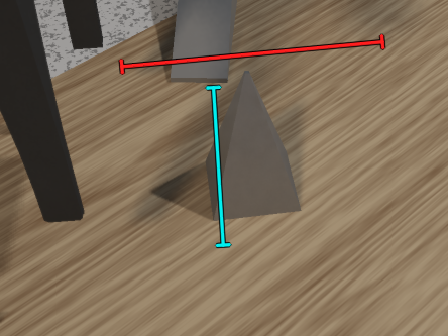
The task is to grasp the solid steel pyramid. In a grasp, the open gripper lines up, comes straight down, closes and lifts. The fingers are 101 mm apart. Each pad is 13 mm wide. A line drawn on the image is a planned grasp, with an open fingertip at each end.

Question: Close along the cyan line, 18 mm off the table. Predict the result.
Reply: It's held firmly, and lifts cleanly.
